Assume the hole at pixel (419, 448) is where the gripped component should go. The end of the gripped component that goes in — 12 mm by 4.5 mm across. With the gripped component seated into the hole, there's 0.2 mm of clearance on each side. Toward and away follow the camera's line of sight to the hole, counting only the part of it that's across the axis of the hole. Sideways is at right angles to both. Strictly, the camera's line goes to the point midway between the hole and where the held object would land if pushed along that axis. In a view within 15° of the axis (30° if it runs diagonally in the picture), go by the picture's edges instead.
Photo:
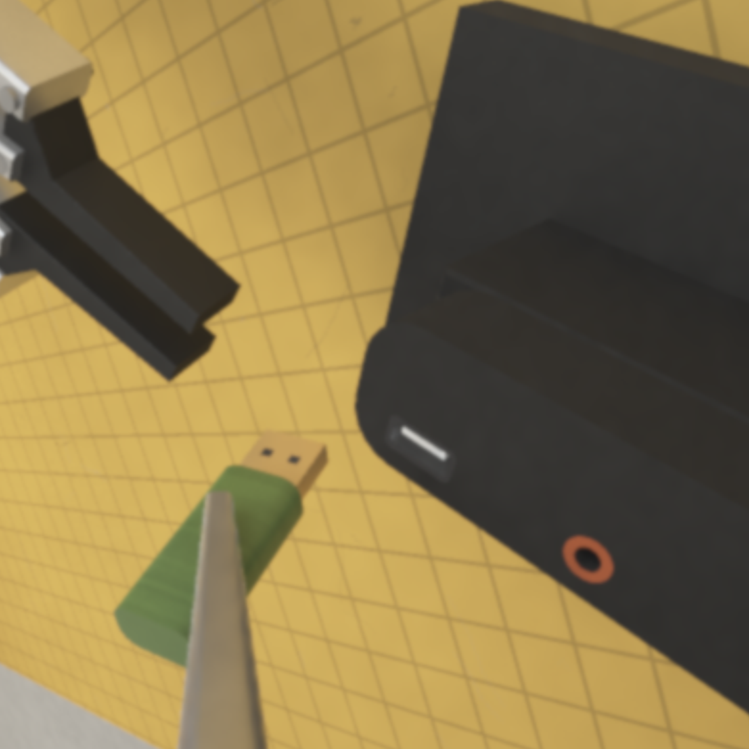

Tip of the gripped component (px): [297, 444]
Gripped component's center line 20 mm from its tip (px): [241, 522]
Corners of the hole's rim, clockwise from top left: [395, 420], [450, 456], [444, 477], [389, 441]
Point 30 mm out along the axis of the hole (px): [305, 520]
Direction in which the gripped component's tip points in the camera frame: [0.53, -0.61, 0.59]
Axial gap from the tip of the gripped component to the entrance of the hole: 18.5 mm
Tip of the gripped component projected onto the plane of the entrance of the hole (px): [365, 406]
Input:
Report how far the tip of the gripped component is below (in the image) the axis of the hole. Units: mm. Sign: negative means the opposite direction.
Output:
-11.7
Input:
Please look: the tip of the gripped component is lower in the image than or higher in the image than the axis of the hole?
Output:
Higher
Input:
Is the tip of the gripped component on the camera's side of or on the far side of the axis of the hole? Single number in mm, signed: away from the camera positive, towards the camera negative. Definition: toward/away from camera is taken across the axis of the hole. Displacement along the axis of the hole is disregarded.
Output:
+6.2
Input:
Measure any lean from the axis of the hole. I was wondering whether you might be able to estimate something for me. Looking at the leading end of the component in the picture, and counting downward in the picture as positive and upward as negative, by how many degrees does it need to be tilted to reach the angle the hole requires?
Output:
+19°
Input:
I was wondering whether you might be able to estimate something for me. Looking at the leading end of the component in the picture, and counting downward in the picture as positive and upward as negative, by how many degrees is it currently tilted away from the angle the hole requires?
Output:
-19°
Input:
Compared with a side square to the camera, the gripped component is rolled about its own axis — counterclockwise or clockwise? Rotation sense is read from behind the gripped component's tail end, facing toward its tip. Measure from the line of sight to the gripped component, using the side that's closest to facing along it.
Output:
Counterclockwise
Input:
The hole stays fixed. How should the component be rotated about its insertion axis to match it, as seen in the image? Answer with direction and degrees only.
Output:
clockwise 11 degrees
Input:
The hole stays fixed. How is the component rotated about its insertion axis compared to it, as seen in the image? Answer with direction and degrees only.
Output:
counterclockwise 11 degrees
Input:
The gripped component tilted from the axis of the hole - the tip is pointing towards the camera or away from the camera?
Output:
Away
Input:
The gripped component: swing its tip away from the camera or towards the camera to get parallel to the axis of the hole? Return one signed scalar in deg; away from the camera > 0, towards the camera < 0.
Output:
-2
